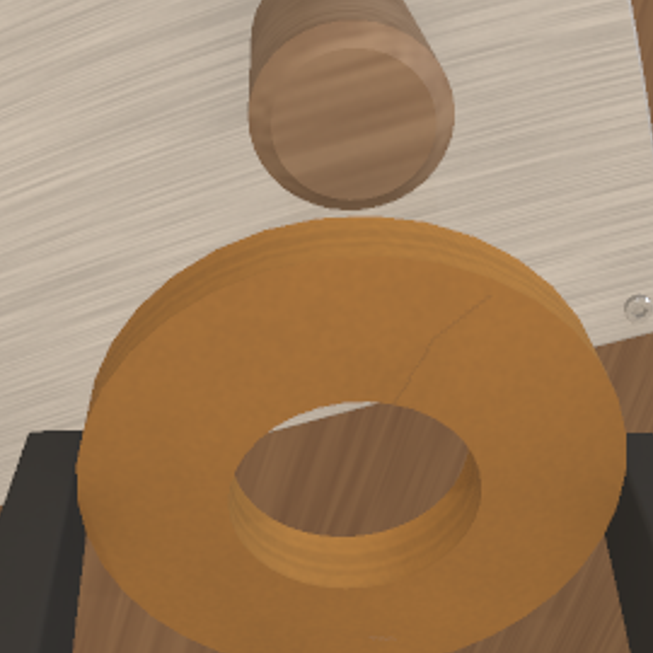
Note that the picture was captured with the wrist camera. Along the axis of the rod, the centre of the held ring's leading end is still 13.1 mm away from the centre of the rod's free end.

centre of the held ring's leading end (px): (350, 452)
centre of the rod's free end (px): (354, 126)
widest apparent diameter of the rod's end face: 165 px
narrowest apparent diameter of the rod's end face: 151 px
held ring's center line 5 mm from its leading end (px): (354, 489)
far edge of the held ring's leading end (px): (376, 618)
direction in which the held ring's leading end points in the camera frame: [-0.01, -0.67, 0.74]
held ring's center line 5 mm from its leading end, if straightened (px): (354, 489)
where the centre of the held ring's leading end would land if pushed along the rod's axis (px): (341, 369)
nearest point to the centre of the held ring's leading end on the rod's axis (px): (368, 186)
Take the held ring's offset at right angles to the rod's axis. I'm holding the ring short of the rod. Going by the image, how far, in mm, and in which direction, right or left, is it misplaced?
4.8 mm, left
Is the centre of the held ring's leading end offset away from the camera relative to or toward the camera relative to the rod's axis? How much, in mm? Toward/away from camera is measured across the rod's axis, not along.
away, 25.8 mm
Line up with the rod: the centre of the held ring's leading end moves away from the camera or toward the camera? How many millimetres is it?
toward, 25.8 mm
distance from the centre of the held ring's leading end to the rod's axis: 26.2 mm
